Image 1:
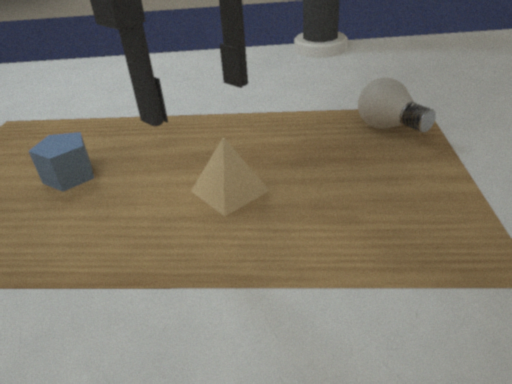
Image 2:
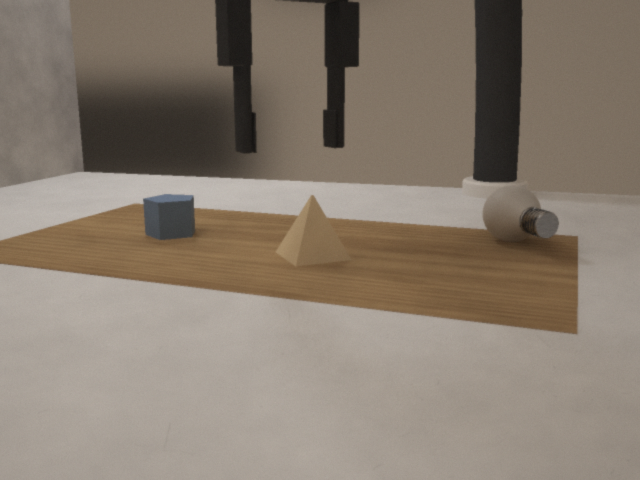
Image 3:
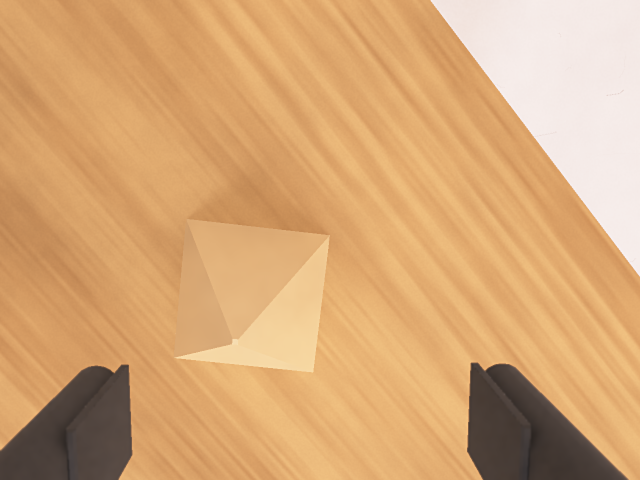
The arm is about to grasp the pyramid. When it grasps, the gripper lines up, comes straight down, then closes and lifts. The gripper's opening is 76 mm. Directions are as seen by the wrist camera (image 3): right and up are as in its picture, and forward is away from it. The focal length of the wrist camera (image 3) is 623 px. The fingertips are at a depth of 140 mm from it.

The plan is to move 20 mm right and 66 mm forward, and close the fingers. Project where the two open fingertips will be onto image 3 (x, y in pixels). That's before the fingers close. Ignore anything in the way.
(253, 356) and (482, 354)

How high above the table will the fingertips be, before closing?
34 mm

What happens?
A finger hits the pyramid on the way in.
